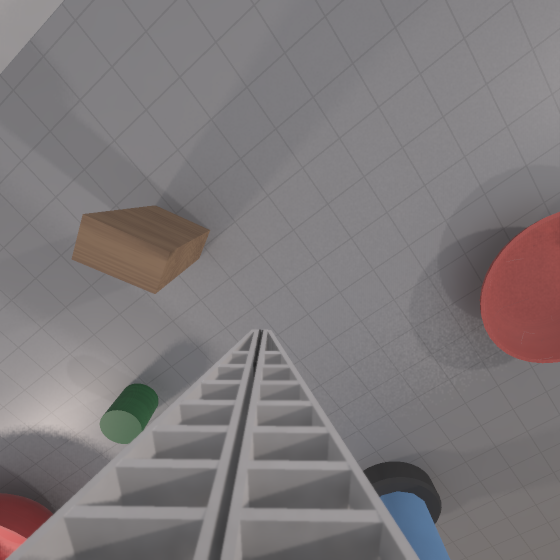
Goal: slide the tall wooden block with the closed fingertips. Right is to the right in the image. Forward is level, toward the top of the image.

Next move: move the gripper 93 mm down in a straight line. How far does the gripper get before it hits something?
All the way
